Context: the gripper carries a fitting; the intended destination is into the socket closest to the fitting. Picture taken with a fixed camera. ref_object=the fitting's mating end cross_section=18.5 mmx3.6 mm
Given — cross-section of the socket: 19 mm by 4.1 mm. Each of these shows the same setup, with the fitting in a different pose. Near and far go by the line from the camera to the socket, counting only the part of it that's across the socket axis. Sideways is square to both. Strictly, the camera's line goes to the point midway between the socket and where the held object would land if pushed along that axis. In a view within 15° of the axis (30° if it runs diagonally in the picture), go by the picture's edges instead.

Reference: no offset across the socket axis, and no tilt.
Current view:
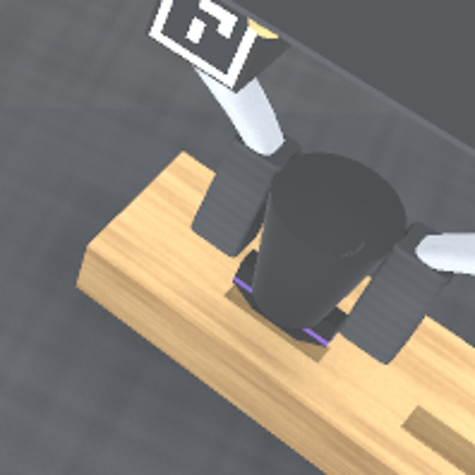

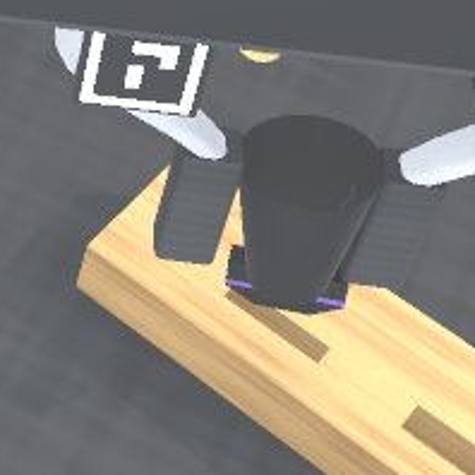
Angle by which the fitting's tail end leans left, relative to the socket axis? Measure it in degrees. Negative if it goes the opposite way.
9.5
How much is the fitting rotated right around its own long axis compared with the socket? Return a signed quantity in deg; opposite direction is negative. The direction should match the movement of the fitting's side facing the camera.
23.9
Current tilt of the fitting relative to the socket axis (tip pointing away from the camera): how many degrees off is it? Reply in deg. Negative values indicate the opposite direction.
-1.4
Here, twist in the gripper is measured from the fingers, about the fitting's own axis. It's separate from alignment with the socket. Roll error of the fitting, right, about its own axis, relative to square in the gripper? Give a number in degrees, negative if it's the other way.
-11.5

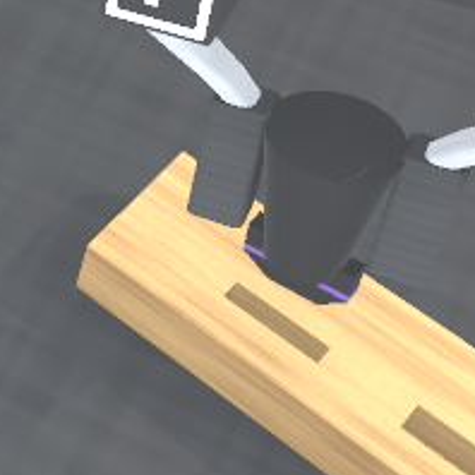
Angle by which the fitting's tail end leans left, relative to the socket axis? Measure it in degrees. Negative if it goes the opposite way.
7.9
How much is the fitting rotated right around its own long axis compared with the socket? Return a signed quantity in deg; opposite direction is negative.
2.4
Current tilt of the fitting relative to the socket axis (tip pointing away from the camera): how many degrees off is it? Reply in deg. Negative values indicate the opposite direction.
-5.0
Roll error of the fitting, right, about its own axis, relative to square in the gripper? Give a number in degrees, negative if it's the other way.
-12.5

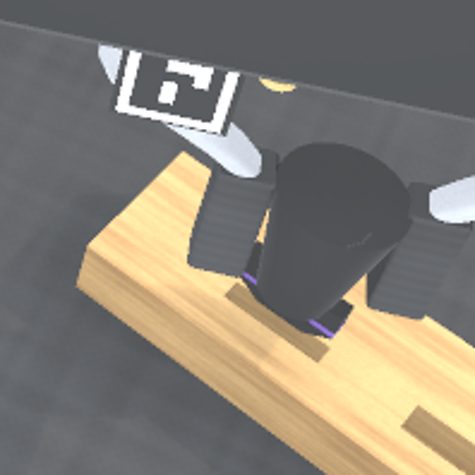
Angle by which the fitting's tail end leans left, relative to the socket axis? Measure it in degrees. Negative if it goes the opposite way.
0.0
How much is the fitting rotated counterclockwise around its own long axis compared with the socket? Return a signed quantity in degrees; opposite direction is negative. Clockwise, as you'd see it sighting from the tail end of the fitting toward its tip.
0.0
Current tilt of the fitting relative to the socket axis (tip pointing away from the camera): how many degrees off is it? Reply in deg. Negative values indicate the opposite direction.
0.1
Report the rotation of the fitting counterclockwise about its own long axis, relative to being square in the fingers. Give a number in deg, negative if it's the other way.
-27.2

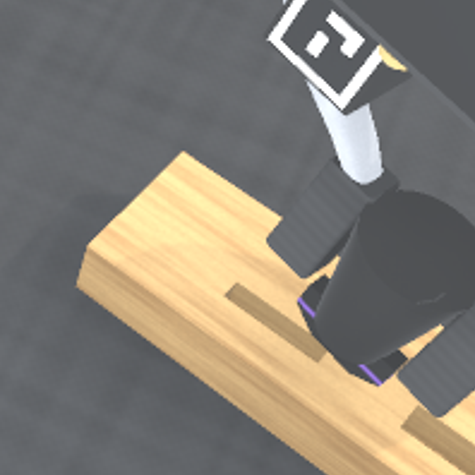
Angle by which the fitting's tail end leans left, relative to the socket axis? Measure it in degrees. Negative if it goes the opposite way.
-5.8
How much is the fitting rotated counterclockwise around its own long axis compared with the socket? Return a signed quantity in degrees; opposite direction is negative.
-10.1
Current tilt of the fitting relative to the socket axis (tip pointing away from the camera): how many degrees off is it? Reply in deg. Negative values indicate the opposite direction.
0.7
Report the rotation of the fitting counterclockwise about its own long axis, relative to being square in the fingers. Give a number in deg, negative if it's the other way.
0.0

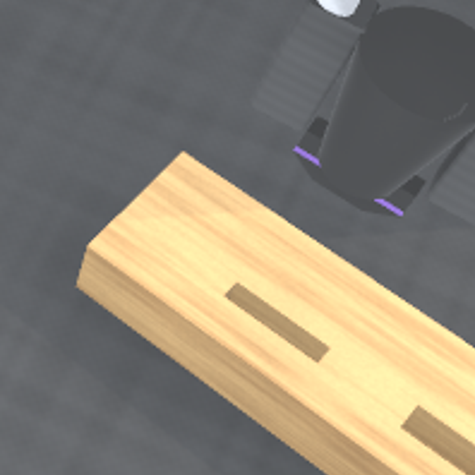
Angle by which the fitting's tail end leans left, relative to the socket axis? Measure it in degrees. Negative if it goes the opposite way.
-4.9
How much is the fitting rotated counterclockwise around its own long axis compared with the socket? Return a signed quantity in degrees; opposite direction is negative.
5.9
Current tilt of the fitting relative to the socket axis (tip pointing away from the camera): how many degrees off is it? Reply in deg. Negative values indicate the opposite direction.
2.7
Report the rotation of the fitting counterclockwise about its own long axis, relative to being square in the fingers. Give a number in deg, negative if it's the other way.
-4.6
